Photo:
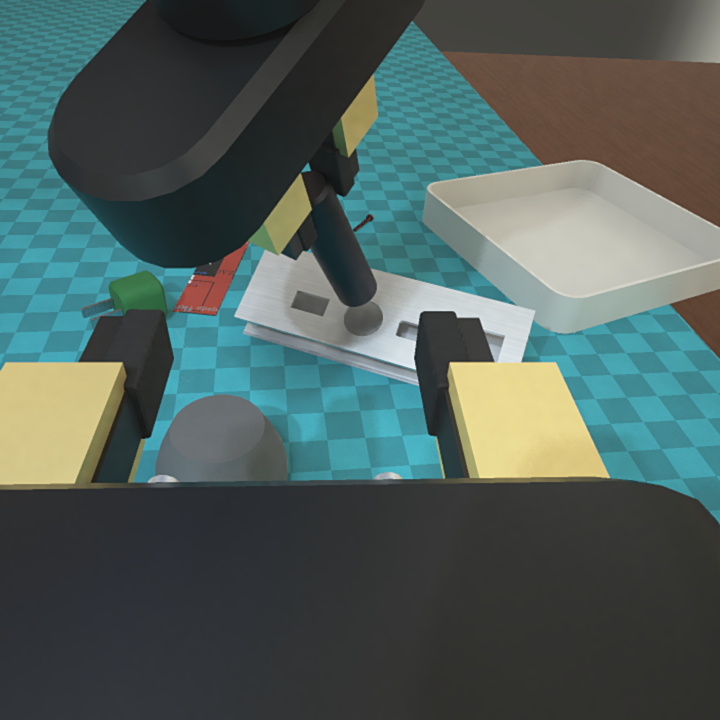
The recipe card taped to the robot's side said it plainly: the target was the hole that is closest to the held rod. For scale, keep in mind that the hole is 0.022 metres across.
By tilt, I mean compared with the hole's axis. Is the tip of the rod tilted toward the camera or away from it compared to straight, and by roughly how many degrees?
Toward the camera, 8°
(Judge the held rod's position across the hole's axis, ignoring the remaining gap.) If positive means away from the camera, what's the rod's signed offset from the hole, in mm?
+7.5 mm
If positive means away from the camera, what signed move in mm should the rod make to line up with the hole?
-7.5 mm
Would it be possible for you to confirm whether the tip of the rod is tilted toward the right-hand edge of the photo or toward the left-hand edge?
It is tilted toward the right-hand edge.
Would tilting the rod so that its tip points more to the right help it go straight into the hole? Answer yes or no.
no
